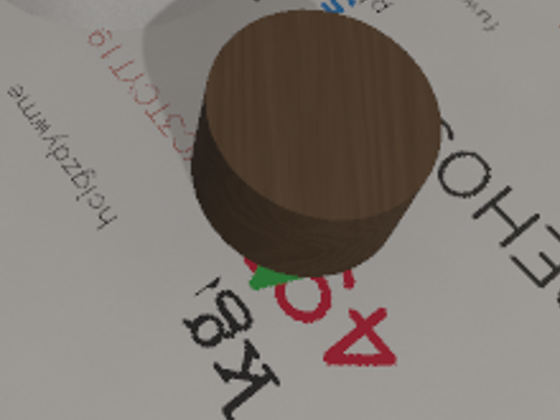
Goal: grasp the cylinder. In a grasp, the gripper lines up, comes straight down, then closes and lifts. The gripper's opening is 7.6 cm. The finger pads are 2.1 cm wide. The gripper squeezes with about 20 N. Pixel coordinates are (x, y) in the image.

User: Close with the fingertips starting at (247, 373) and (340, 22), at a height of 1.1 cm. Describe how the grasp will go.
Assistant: It's held firmly, and lifts cleanly.
